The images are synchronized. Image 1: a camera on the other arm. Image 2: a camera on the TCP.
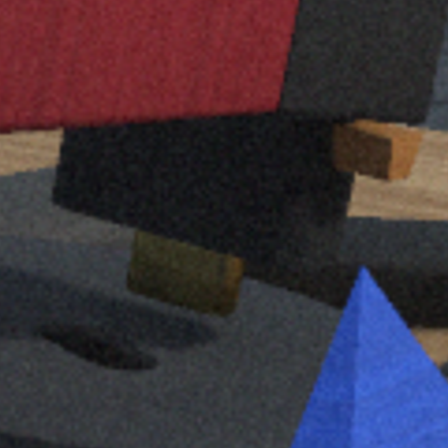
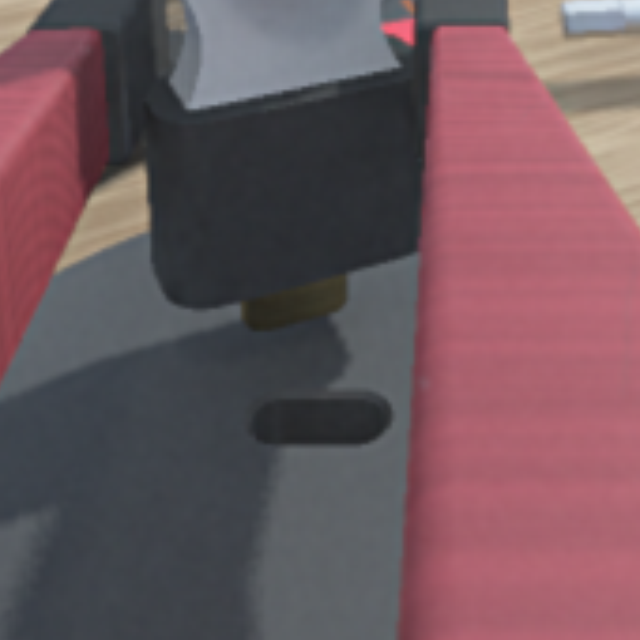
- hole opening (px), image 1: (96, 346)
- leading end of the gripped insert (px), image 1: (179, 301)
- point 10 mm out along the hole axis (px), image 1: (111, 251)
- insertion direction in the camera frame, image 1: [-0.16, 0.95, 0.28]
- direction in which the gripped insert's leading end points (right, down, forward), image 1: [-0.18, 0.95, 0.24]
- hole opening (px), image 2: (318, 416)
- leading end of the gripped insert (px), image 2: (295, 309)
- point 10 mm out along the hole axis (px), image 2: (316, 333)
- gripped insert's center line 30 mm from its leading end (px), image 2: (285, 62)
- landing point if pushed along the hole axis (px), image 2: (295, 333)
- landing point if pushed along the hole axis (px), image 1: (175, 329)
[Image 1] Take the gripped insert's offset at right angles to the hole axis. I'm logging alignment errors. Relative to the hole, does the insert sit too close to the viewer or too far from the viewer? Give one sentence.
It sits too far from the viewer.
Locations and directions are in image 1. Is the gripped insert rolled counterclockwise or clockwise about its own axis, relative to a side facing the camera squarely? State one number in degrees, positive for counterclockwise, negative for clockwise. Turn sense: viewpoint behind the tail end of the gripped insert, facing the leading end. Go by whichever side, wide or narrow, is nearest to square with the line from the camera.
-23
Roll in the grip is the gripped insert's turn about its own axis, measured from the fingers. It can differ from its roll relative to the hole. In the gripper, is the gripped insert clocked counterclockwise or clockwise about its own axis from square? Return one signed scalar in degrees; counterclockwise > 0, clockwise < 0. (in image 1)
26
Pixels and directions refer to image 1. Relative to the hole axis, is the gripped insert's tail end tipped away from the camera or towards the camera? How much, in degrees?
away, 2 degrees
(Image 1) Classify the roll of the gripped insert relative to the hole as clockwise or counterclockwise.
counterclockwise
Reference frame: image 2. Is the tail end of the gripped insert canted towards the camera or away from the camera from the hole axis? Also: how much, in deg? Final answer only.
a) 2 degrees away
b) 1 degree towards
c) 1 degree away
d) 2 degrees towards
a
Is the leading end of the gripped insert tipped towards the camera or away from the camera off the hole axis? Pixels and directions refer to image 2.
towards
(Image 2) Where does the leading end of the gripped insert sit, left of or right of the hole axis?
left
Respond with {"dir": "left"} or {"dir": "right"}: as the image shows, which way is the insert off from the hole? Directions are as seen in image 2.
{"dir": "left"}
